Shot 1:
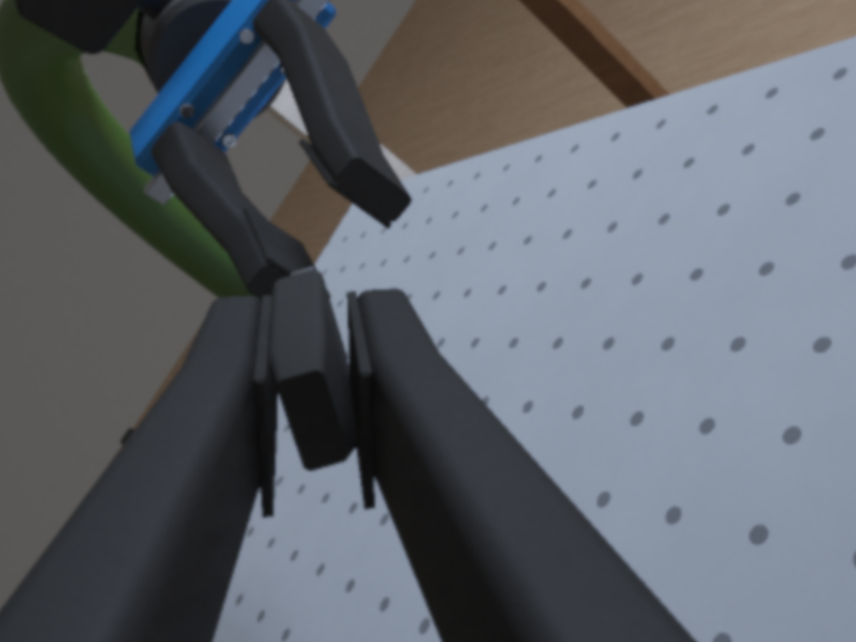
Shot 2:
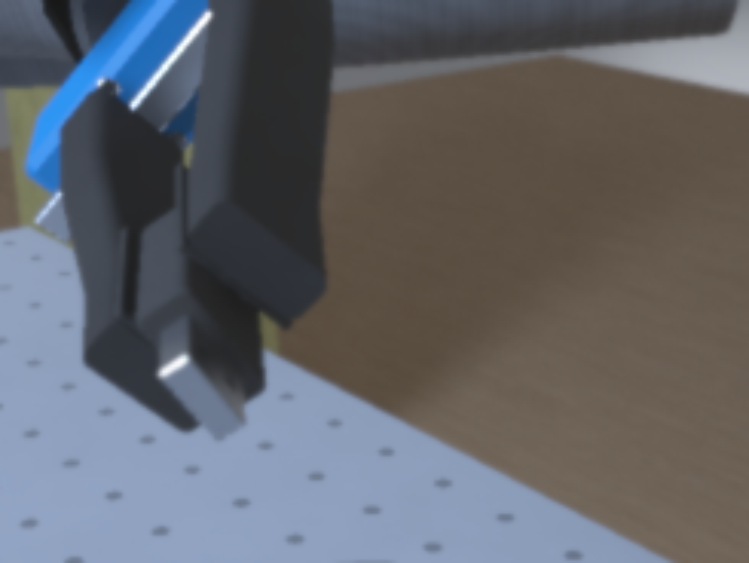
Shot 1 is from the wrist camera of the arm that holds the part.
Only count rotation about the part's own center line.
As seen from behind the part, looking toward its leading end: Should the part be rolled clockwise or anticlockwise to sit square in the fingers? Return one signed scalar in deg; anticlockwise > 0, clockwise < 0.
-13.8

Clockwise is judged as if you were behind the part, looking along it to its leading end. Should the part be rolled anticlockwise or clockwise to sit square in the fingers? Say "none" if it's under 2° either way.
Clockwise

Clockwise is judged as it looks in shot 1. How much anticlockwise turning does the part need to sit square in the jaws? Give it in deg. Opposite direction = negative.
-13.8
